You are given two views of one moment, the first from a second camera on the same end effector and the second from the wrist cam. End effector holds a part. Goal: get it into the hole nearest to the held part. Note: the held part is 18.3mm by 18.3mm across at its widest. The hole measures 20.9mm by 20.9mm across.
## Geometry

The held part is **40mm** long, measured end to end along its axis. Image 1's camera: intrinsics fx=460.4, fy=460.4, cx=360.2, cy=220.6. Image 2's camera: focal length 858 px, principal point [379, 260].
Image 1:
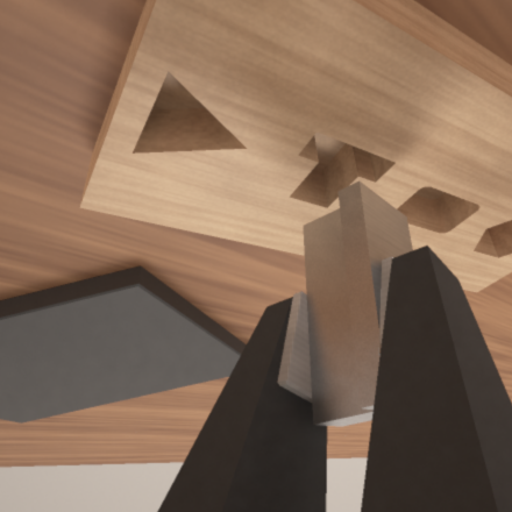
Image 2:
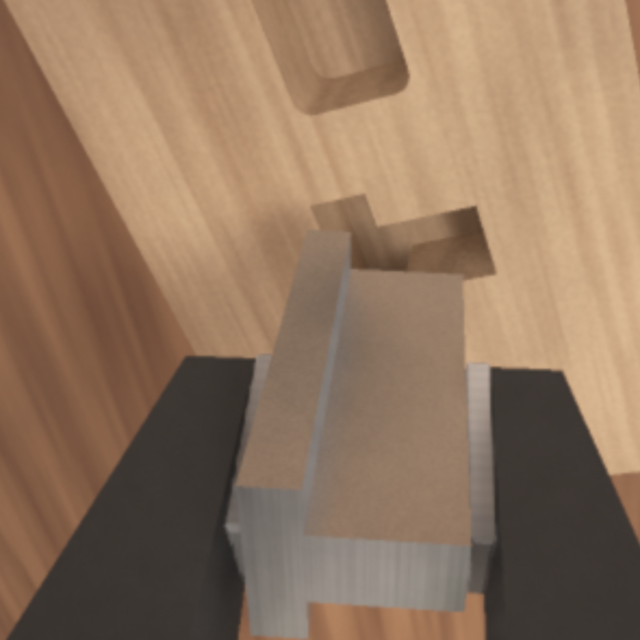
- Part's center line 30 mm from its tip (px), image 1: [364, 359]
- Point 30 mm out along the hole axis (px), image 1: [351, 297]
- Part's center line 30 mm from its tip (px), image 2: [364, 484]
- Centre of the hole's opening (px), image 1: [332, 177]
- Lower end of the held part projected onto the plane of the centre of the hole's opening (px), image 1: [341, 175]
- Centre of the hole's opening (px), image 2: [410, 256]
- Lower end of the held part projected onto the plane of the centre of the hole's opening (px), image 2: [396, 248]
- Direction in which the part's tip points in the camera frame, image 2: [0.07, -0.52, 0.85]
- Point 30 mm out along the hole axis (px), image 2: [378, 412]
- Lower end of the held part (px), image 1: [348, 216]
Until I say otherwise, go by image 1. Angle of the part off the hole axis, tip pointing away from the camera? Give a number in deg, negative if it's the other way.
-3
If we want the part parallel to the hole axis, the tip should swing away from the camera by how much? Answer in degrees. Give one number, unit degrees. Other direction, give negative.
3
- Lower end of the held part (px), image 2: [384, 299]
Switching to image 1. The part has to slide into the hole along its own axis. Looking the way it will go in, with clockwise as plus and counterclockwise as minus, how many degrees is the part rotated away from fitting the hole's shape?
+19°
